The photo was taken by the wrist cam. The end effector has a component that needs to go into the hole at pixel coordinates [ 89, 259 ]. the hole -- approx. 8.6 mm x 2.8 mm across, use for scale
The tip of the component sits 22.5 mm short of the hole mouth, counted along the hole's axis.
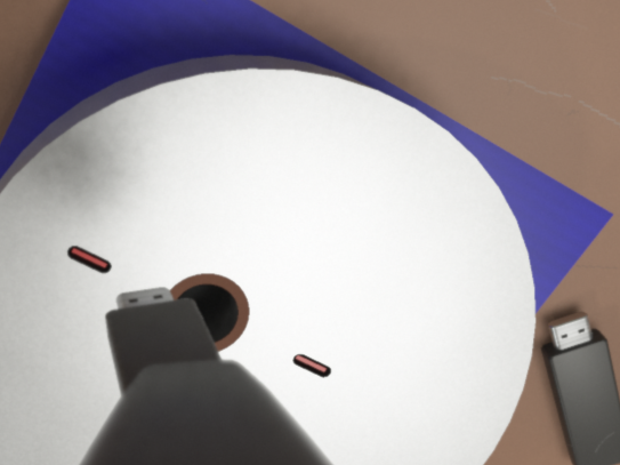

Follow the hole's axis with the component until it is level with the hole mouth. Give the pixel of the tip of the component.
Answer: [135, 243]

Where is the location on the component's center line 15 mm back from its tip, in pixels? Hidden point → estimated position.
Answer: [160, 346]

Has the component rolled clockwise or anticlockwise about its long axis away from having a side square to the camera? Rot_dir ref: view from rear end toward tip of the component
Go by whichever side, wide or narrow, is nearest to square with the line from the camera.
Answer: clockwise

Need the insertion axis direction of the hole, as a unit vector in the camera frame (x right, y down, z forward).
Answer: [-0.05, -0.37, 0.93]

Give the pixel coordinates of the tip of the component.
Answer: [142, 296]

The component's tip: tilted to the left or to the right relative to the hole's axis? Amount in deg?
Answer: left, 5°

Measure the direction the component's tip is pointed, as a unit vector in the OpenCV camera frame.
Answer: [-0.15, -0.40, 0.90]

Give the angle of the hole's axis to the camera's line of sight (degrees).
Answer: 22°

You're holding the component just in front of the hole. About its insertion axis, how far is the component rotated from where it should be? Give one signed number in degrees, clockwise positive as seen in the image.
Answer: -34°

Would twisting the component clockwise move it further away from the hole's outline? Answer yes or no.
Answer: No

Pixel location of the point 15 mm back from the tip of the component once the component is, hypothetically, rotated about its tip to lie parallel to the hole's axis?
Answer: [149, 343]

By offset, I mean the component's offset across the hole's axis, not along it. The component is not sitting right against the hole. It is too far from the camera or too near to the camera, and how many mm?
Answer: Too near to the camera, by 2.6 mm.

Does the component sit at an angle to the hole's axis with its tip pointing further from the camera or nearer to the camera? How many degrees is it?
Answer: nearer, 2°

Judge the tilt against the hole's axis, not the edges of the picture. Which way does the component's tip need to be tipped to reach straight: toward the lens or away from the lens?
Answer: Away from the lens, by 2°.
